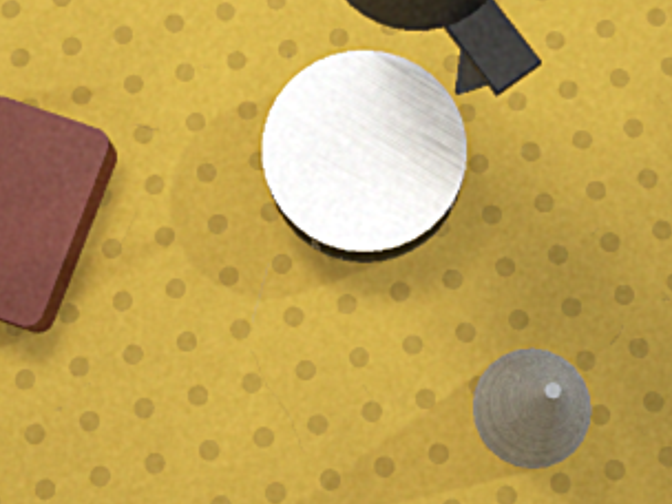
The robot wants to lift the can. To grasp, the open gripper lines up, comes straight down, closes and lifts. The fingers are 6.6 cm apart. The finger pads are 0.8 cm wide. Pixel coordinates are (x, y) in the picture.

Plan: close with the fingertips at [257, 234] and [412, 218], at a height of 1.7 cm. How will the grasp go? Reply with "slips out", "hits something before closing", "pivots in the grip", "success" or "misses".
hits something before closing
